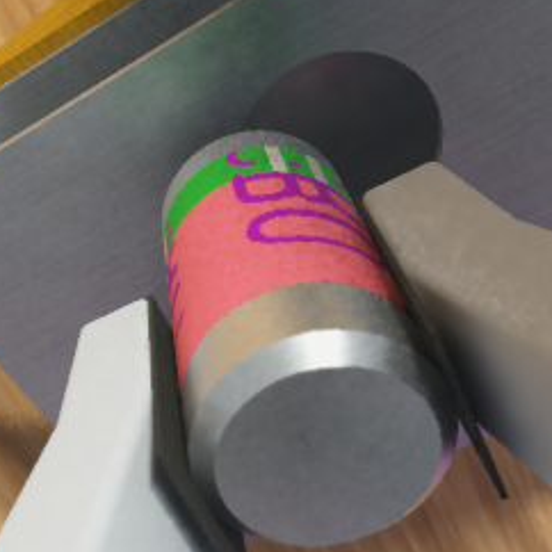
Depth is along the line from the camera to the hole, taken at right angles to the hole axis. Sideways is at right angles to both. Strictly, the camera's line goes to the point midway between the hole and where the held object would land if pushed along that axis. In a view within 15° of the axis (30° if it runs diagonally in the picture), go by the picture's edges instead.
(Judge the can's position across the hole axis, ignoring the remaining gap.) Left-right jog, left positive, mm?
-12.8 mm

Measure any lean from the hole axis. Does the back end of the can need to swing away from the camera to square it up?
Yes
